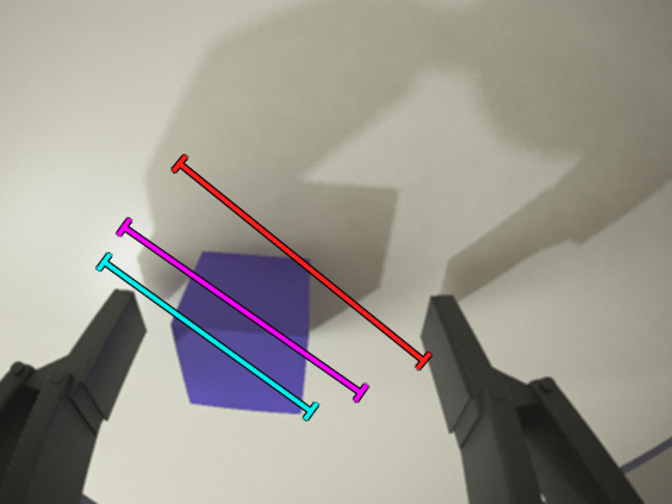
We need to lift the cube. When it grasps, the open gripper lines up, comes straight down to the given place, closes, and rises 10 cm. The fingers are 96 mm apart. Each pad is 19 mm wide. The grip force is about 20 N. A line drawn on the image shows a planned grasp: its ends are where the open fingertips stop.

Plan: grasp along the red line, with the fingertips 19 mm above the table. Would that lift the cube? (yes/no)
no
